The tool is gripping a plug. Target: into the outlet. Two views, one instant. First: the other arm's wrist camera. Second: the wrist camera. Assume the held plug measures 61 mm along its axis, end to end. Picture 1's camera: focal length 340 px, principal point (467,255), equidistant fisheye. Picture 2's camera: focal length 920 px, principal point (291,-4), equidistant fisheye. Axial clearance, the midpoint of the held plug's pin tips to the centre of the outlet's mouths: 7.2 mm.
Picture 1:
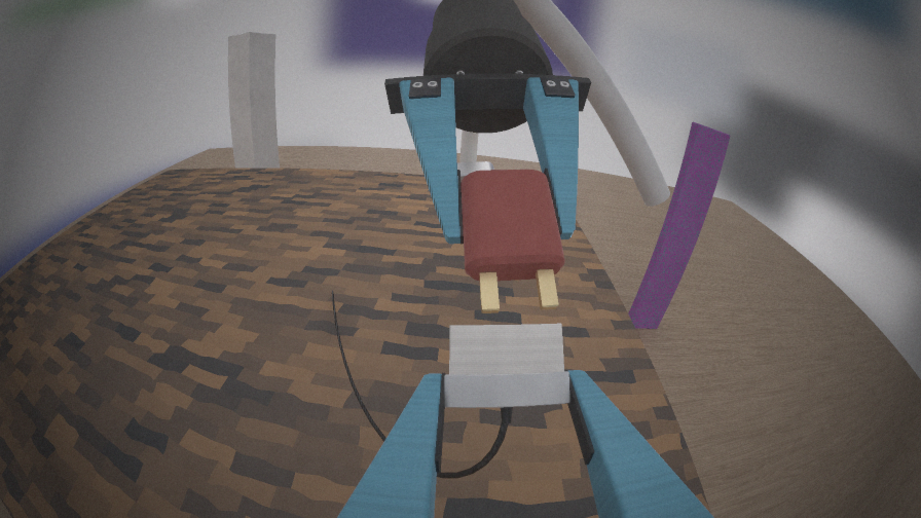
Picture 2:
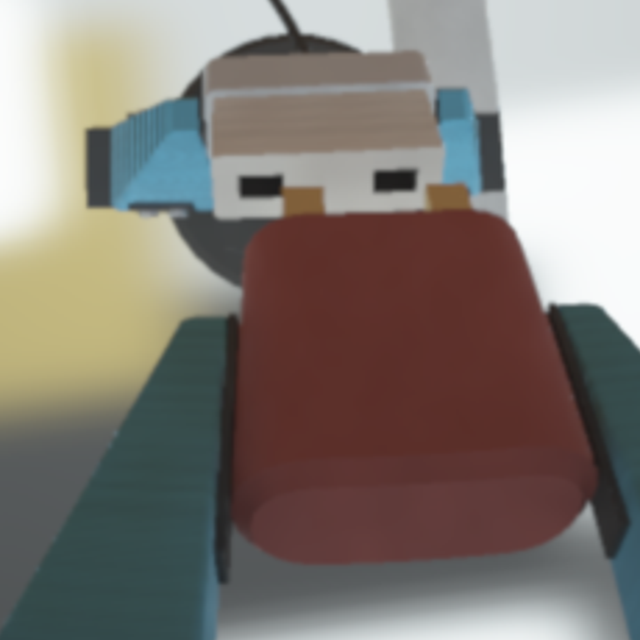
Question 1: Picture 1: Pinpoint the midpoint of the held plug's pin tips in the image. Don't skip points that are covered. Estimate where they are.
(520,310)

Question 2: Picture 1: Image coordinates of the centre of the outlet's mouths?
(504,328)

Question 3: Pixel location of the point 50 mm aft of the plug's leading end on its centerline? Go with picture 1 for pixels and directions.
(506,199)

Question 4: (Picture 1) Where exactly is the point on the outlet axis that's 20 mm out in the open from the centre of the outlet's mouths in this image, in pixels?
(503,274)

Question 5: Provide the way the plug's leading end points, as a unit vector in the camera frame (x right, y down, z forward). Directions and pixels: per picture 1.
[0.05, 0.88, -0.47]

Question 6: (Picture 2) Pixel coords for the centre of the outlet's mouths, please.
(328,184)

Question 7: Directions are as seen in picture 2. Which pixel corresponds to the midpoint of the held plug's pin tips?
(374,193)

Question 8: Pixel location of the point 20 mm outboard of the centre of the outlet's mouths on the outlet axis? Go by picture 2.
(340,272)

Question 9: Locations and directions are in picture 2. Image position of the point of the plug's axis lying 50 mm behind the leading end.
(409,447)

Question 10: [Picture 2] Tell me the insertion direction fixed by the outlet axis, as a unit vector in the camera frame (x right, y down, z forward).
[-0.06, -0.49, 0.87]

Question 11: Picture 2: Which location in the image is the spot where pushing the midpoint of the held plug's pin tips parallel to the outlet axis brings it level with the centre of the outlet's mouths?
(368,164)

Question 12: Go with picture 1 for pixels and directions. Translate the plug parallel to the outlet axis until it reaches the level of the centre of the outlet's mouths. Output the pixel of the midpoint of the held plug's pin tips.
(521,329)

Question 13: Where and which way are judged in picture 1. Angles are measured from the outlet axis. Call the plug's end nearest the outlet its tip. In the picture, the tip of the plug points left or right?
right

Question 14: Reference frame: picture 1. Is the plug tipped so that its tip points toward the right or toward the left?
Its tip points toward the right.

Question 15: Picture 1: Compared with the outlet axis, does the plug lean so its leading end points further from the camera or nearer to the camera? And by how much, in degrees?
Nearer, 5°

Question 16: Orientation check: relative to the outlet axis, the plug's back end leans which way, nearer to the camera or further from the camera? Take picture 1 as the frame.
Further

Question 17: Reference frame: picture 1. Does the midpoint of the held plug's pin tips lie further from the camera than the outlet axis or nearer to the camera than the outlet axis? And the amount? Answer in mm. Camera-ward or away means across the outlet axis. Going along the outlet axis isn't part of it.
Further, 5 mm

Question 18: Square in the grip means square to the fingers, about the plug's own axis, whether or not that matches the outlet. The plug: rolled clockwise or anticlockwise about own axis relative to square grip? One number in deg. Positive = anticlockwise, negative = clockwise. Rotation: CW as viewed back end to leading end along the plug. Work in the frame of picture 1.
0

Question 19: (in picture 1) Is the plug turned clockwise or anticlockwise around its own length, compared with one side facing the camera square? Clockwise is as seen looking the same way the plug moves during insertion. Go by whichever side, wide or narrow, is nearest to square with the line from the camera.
Anticlockwise

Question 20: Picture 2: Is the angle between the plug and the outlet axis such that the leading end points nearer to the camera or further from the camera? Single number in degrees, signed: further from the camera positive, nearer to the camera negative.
6
